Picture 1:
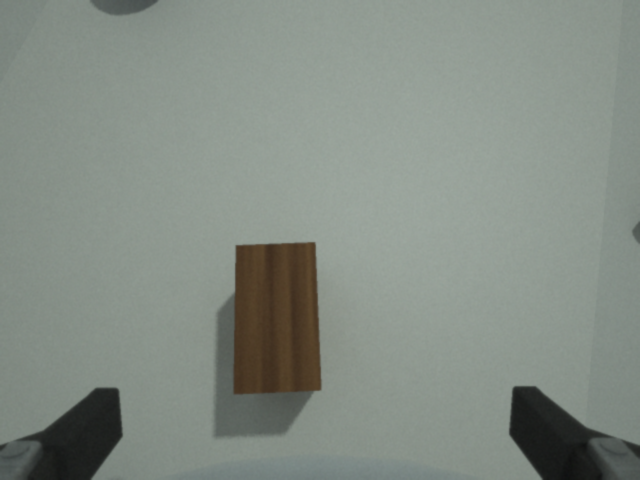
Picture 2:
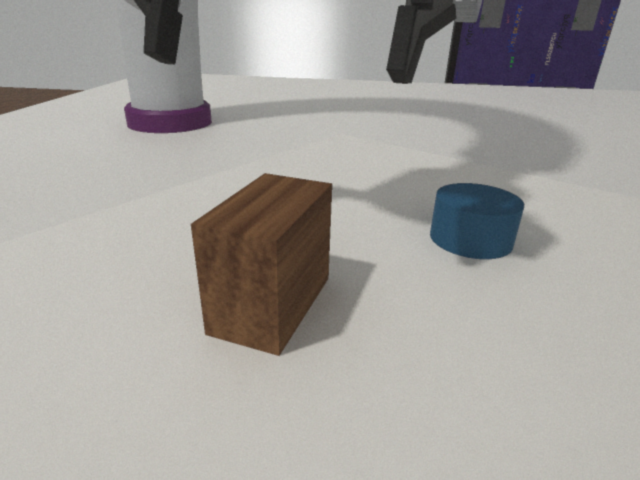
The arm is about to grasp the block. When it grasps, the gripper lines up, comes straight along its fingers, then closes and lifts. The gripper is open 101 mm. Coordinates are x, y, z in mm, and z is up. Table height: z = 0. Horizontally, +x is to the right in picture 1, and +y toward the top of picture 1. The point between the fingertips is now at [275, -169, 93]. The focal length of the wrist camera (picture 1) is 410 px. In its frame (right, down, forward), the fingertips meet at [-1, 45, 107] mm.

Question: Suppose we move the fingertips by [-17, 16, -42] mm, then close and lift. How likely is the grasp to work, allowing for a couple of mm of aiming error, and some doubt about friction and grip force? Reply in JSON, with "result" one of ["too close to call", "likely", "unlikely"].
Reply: {"result": "too close to call"}

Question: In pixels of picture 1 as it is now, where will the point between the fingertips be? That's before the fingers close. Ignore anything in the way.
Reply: [271, 350]
